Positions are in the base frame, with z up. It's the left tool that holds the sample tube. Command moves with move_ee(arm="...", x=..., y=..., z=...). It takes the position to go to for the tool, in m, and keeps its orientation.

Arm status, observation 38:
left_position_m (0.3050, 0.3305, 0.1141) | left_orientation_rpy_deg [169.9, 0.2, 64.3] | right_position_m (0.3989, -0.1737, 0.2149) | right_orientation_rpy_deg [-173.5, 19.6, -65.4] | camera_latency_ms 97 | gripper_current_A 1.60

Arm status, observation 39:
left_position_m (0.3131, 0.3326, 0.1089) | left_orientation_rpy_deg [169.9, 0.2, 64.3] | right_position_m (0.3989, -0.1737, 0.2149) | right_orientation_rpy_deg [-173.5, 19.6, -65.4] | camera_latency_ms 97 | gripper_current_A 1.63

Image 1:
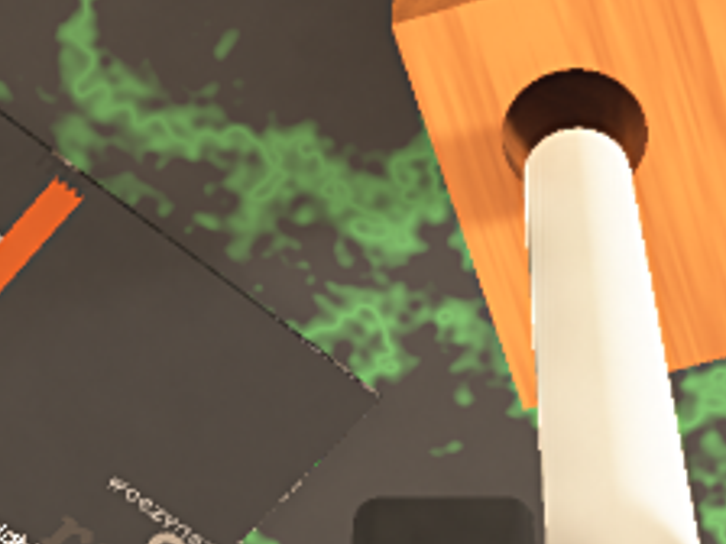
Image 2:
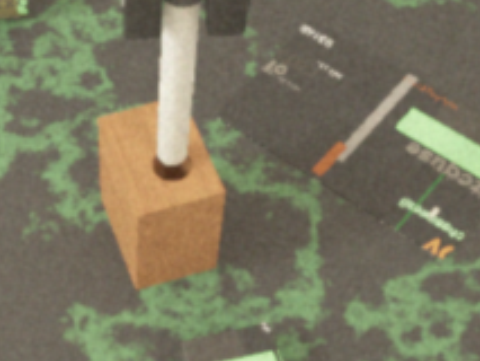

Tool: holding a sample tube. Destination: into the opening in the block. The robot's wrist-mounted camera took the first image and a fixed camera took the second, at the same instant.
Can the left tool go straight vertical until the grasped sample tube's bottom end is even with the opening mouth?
move_ee(arm="left", x=0.3131, y=0.3326, z=0.1059)

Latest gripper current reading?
1.63 A
